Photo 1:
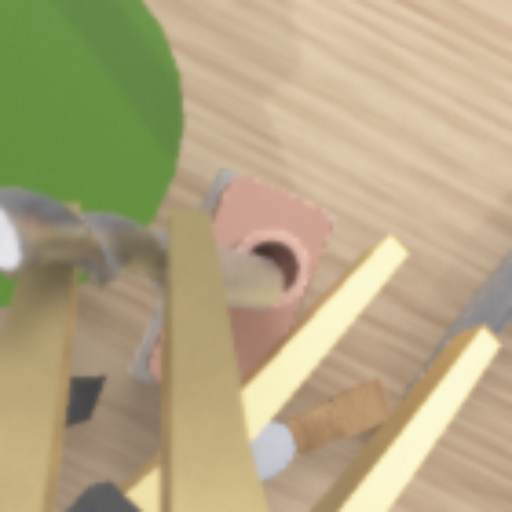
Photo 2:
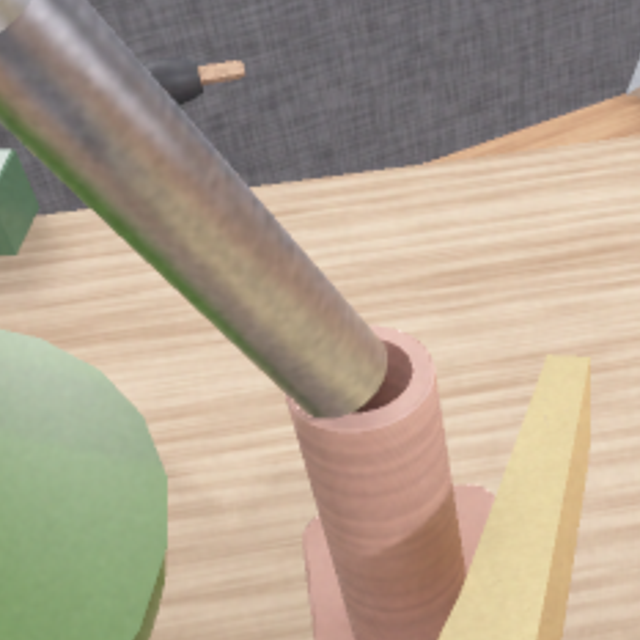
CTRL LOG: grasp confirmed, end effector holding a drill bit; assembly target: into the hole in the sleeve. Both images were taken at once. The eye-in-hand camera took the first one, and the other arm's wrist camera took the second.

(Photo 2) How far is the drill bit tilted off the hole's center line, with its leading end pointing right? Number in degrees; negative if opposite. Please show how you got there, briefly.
Leading end at [345, 378]
30 mm back along its center line: [171, 196]
If it were straight, that would be at [289, 133]
The difference has a component of 128.4 px left
At about 12.0 px/mm, that's 128.4 / 12.0 = 10.7 mm
Its rear end leans asin(10.7 / 30) = 21° that way, so its leading end points right
=> 21
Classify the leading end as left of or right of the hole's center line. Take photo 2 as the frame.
left
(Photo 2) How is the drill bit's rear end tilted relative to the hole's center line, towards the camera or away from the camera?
towards
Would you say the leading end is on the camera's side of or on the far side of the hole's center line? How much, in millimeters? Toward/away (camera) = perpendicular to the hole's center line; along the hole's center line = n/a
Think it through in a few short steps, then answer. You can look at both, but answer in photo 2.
Leading end at [345, 378], hole at [359, 374]
Gap along the axis ≈ 3.9 mm
Pushed straight in, it lands at [351, 404]
Its miss has a component of 27.8 px towards the camera
Scale that way ≈ 6.52 px/mm
Offset = 27.8 / 6.52 = 4.3 mm
=> camera's side, 4.3 mm
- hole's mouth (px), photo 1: [271, 267]
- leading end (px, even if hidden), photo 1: [260, 283]
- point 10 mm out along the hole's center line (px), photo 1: [278, 266]
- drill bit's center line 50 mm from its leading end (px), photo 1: [182, 268]
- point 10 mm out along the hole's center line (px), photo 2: [344, 305]
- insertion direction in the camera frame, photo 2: [0.01, 0.65, 0.76]
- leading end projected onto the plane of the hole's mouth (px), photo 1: [257, 284]
